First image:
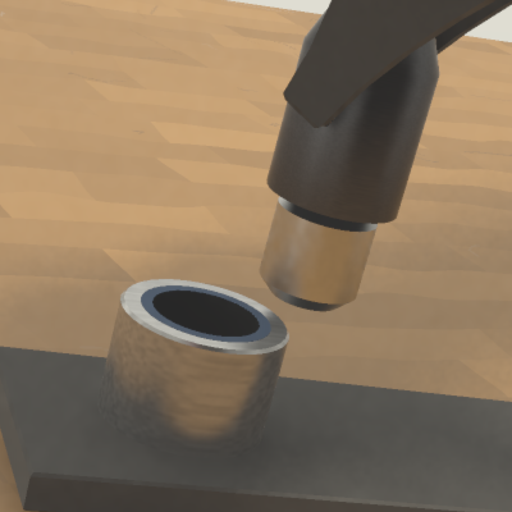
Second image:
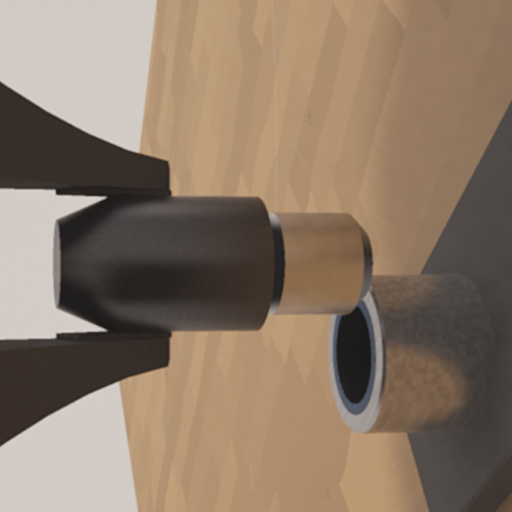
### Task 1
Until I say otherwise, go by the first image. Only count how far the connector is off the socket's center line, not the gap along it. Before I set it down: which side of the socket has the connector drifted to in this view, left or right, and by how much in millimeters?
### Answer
Right, 11.7 millimeters
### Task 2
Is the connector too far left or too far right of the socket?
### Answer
right
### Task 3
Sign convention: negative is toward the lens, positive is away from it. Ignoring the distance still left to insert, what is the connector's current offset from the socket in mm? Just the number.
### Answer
9.4
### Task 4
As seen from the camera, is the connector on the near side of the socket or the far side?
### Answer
far
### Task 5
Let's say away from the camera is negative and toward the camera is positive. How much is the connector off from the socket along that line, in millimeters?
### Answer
-9.4 mm
